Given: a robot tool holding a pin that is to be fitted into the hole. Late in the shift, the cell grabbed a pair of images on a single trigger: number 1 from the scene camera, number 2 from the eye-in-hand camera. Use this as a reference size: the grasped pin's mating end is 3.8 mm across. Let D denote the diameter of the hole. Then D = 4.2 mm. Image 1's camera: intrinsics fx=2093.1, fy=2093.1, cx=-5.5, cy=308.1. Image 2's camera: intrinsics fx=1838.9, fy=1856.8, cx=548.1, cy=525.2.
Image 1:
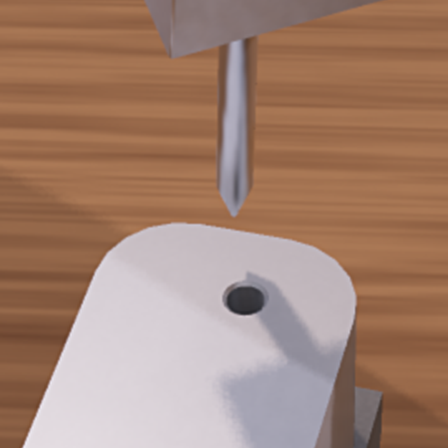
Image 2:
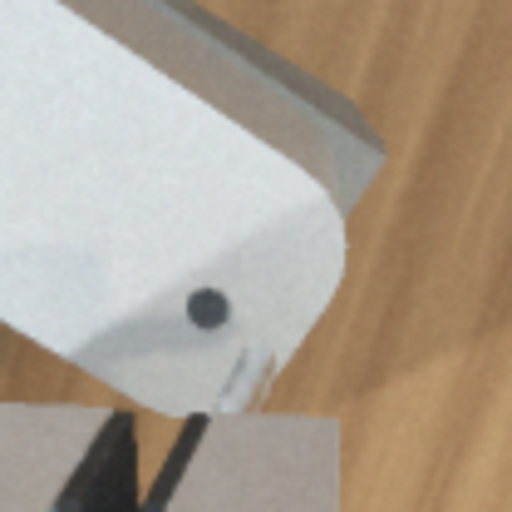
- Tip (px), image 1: (233, 214)
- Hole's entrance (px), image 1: (245, 298)
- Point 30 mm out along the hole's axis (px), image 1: (235, 98)
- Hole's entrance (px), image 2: (207, 310)
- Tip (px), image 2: (267, 343)
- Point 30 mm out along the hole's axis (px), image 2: (193, 424)
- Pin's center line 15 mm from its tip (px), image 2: (240, 400)
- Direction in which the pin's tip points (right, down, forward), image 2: [0.02, -0.42, 0.91]
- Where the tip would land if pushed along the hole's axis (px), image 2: (268, 320)
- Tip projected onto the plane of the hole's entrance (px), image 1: (236, 257)
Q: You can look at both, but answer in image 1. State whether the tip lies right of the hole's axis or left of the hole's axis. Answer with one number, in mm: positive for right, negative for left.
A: -0.8
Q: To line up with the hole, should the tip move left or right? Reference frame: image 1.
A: Right
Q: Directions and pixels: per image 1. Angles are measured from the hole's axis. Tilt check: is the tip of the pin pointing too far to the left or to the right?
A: left
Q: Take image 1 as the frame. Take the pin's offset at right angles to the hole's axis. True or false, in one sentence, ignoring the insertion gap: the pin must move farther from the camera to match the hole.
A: False, it must not move farther from the camera.
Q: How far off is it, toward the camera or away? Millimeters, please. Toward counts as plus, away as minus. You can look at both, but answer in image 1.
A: -5.9 mm
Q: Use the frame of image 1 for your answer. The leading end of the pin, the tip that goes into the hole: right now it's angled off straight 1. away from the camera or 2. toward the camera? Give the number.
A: 1
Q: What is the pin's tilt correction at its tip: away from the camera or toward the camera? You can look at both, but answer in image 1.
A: The tip needs 8° toward the camera.
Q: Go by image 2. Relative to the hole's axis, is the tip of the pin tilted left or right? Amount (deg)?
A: Right, 8°
